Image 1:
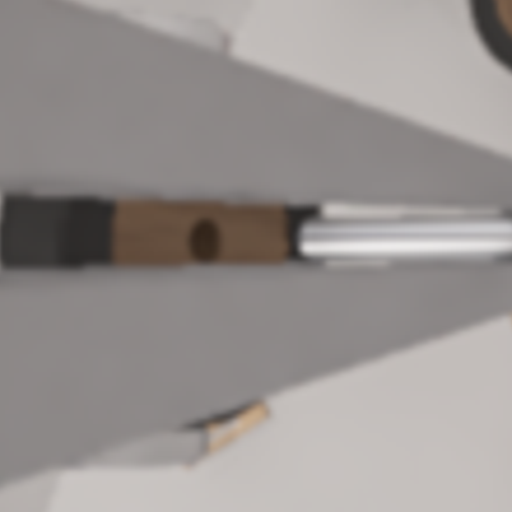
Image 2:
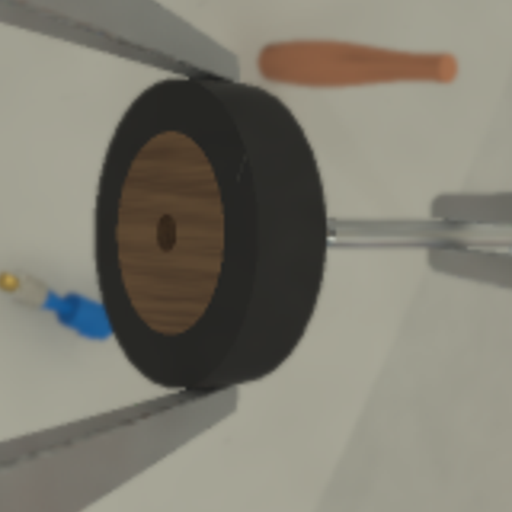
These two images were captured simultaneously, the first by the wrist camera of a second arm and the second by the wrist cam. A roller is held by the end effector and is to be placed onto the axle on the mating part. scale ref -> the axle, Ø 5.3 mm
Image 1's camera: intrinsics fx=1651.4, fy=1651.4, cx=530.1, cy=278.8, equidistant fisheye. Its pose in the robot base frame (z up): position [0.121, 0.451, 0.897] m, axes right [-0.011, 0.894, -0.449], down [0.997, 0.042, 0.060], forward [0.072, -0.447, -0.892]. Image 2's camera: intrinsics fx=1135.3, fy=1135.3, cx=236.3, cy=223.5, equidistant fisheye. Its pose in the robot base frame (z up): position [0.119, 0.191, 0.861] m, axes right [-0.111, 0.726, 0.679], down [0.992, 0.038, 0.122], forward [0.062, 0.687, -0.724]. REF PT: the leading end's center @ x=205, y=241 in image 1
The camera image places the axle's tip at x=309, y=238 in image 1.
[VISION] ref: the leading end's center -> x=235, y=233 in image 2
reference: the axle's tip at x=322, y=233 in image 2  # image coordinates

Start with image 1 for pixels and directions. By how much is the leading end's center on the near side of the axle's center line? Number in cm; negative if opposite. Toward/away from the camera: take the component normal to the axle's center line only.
0.0

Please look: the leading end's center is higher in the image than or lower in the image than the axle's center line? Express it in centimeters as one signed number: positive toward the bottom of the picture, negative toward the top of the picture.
0.0

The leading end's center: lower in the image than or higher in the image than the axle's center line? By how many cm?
0.0 cm

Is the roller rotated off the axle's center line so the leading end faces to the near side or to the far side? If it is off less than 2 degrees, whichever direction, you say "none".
none

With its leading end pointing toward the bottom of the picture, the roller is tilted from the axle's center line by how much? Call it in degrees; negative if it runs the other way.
-0.1

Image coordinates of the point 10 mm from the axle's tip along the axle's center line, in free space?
x=251, y=239

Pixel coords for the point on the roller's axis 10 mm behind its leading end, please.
x=154, y=242

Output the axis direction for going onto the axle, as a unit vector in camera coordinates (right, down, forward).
[0.82, 0.00, -0.57]

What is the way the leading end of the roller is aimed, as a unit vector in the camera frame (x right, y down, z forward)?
[0.82, 0.00, -0.57]

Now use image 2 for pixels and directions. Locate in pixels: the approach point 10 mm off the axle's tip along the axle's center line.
x=276, y=233

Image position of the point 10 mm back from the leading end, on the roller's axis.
x=183, y=233

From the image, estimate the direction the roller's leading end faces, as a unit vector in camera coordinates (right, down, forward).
[0.82, 0.01, 0.57]

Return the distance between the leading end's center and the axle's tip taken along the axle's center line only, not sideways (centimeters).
1.8

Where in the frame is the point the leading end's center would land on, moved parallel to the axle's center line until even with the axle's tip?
x=322, y=234

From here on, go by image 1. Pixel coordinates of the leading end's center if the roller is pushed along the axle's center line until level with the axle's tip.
x=309, y=239
